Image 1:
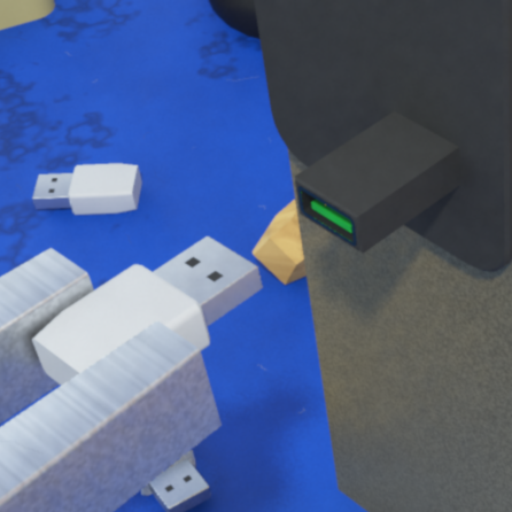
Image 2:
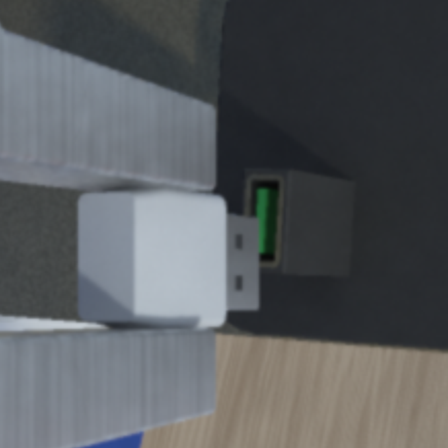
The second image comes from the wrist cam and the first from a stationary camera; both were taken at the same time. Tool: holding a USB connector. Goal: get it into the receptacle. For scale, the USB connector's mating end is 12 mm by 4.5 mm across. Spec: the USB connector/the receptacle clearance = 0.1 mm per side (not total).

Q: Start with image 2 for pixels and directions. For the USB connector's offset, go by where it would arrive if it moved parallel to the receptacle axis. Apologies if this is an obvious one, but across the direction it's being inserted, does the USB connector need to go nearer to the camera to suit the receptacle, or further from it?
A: further
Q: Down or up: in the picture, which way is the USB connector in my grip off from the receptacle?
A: down
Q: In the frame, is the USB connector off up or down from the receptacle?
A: down
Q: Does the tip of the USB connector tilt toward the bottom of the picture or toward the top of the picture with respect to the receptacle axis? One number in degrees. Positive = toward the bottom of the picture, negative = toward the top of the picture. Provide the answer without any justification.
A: 0
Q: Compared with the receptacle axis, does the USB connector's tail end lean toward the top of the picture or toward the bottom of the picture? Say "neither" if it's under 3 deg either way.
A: neither
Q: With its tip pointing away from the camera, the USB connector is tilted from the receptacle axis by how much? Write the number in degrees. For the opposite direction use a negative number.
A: 0
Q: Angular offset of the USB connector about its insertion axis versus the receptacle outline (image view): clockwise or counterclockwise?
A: counterclockwise
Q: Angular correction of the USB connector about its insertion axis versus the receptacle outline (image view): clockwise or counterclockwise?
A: clockwise
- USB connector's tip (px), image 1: (235, 261)
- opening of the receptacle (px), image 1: (327, 215)
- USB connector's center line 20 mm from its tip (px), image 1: (131, 331)
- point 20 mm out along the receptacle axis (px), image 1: (236, 277)
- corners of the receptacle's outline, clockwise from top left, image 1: (300, 189), (351, 220), (353, 242), (303, 211)
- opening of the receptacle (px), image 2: (263, 220)
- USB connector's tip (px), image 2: (244, 263)
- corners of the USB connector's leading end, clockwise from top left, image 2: (228, 218), (259, 217), (259, 309), (228, 309)
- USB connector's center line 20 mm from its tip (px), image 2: (163, 259)
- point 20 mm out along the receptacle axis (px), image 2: (196, 213)
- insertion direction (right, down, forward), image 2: [0.35, 0.00, 0.94]
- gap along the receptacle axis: 24 mm
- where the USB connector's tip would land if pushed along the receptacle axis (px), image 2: (320, 267)
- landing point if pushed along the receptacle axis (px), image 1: (348, 185)
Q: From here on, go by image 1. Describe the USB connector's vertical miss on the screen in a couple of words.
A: Too far up
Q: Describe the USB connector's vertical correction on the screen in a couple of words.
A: Move it down
